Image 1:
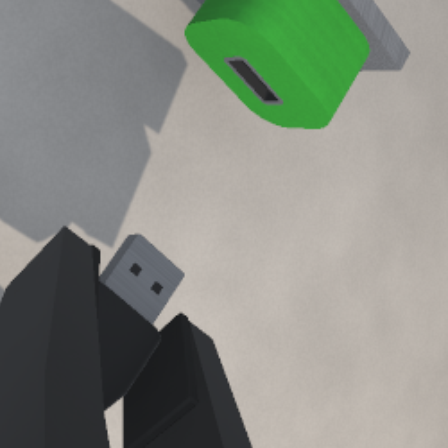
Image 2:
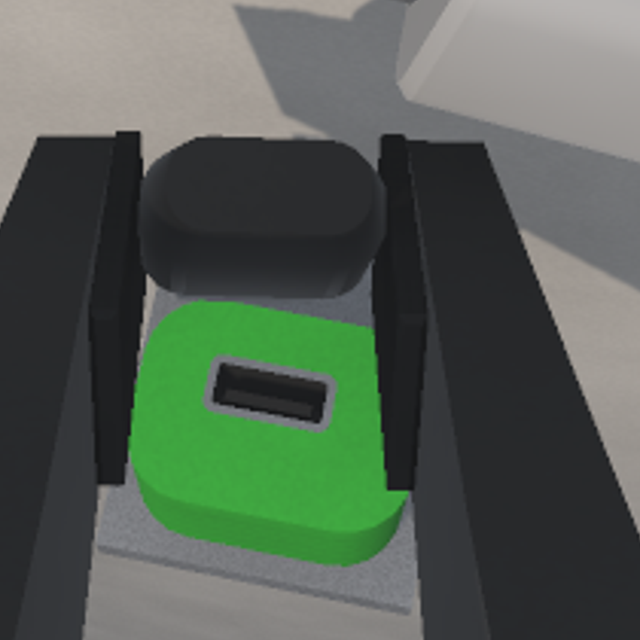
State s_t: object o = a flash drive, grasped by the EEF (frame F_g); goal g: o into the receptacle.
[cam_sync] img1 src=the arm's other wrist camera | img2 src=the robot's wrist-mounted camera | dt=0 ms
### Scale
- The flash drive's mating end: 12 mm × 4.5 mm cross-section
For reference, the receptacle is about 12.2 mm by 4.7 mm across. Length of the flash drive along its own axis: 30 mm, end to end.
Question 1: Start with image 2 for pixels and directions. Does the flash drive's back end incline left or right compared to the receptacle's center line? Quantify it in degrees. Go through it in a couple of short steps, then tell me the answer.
Leading end at [246, 277]
30 mm back along its center line: [269, 185]
If it were straight, that would be at [240, 132]
The difference has a component of 28.1 px right
At about 13.95 px/mm, that's 28.1 / 13.95 = 2.0 mm
Its back end leans asin(2.0 / 30) = 4° that way, so its leading end points left
Answer: right, 4°
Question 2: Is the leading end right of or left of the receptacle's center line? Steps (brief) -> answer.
Leading end at [246, 277], receptacle at [270, 393]
Gap along the axis ≈ 39.8 mm
Pushed straight in, it lands at [251, 404]
Its miss has a component of 19.0 px left
Scale that way ≈ 9.16 px/mm
Offset = 19.0 / 9.16 = 2.1 mm
Answer: left
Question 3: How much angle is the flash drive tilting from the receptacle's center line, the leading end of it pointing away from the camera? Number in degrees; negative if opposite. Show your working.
If it were straight, the flash drive would be seen about 20° from end-on
It's seen about 13° from end-on
Its back end leans 20 - 13 = 7° toward the camera, so its leading end points away from the camera
Answer: 7
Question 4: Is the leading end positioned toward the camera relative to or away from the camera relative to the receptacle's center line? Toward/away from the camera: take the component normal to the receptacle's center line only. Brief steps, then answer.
Image 2: leading end at [246, 277], receptacle at [270, 393]
Image 1: leading end at [157, 254], receptacle at [253, 81]
Let g be the gap along the axis, d the offset away from image 2's camera, and s the offset to the right in image 2
s ≈ -2.1 mm
In image 2 it looks 10.1 mm out along the axis: 0.28 g + 0.96 d + 0.02 s = 10.1
In image 1 it looks 35.5 mm out along the axis: 0.9 g + 0.42 d - 0.14 s = 35.5
Solving: g = 39.6 mm, d = -1.0 mm
Answer: toward
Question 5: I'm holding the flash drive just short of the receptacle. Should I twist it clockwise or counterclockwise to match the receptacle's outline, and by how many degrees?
Clockwise, 11 degrees.
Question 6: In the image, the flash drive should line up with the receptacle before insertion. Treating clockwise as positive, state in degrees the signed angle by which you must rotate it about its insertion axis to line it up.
+11°
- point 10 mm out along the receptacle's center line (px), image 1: [228, 120]
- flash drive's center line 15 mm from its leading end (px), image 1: [112, 321]
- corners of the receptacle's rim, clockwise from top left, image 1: [227, 60], [242, 59], [280, 101], [264, 101]
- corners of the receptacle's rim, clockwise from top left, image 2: [219, 362], [329, 383], [321, 424], [210, 403]
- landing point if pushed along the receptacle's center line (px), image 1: [264, 86]
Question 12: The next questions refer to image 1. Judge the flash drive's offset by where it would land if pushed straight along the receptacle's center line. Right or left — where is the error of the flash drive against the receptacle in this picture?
Right
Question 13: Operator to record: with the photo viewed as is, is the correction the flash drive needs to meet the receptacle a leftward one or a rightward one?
Leftward
